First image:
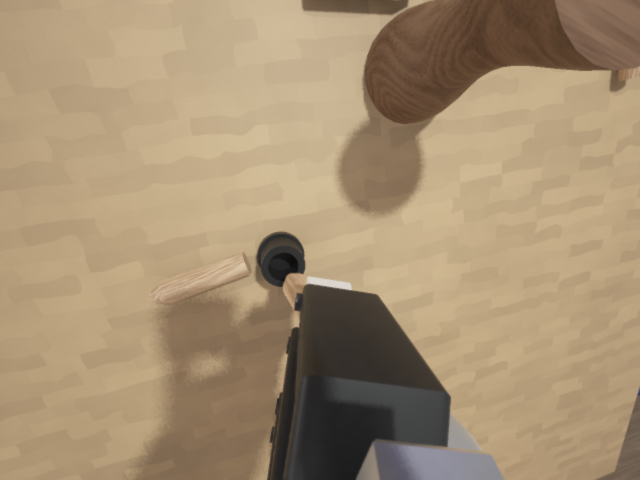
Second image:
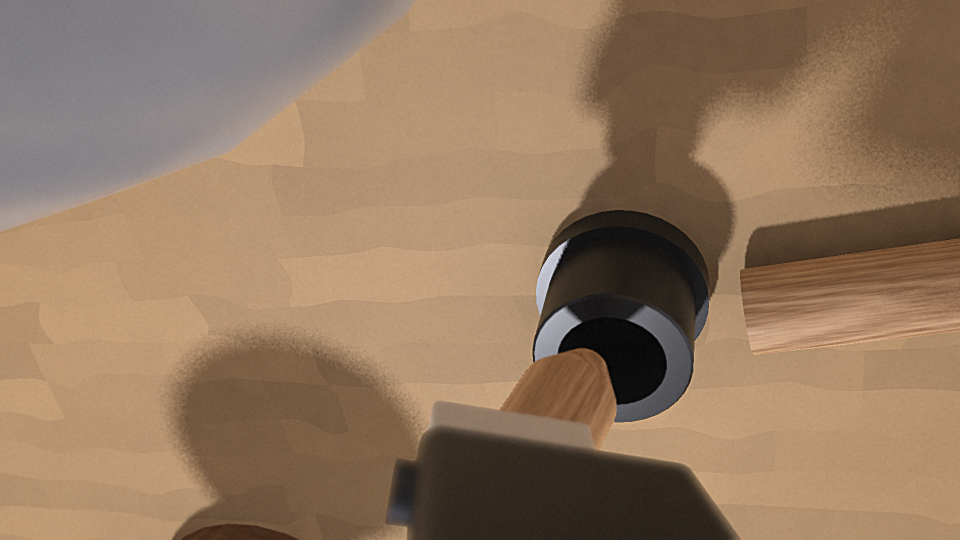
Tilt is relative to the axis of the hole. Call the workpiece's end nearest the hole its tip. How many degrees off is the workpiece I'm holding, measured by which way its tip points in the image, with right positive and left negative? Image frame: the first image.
-11°
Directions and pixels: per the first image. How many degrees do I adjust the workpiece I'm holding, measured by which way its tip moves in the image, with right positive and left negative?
11°
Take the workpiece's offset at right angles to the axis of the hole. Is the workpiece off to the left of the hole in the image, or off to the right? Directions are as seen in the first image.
It's off to the right.
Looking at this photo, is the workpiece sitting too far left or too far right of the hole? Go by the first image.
It's sitting too far right.
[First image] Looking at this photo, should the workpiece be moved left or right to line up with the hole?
It should be moved left.
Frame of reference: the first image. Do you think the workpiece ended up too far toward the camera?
No
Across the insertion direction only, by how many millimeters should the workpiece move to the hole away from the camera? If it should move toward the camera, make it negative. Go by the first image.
-4.5 mm
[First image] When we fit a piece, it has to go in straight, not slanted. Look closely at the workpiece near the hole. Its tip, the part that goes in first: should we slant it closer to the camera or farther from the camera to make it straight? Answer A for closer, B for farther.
B
